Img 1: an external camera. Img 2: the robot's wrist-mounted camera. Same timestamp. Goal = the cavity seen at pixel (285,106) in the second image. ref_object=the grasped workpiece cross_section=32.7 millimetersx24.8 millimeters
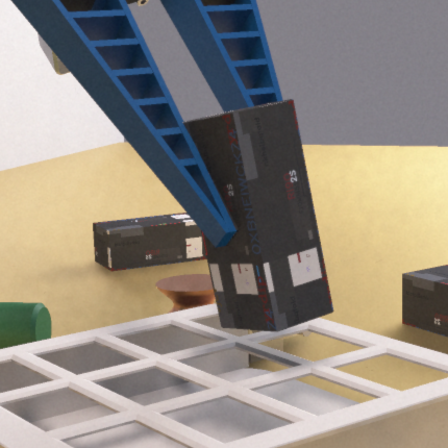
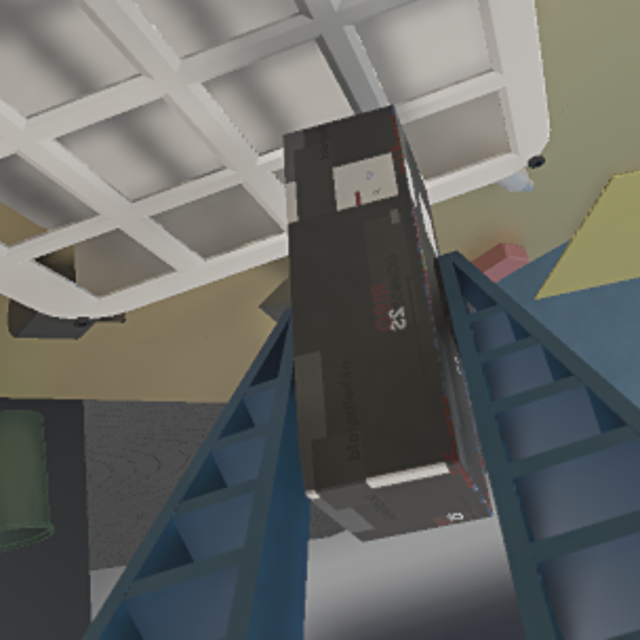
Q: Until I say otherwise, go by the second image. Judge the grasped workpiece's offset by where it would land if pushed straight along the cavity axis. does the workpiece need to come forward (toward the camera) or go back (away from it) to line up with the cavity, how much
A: forward, 8.1 mm
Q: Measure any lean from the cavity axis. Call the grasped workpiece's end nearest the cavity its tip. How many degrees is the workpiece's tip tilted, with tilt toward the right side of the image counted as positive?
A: 7°
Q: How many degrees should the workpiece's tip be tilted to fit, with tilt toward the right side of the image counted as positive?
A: -7°
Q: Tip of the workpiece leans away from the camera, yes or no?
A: Yes
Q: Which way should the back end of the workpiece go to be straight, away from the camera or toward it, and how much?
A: Away from the camera, 8 degrees.
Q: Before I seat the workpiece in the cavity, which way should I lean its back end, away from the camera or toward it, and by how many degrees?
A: Away from the camera, by 8 degrees.
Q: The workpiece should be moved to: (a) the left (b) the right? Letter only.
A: a
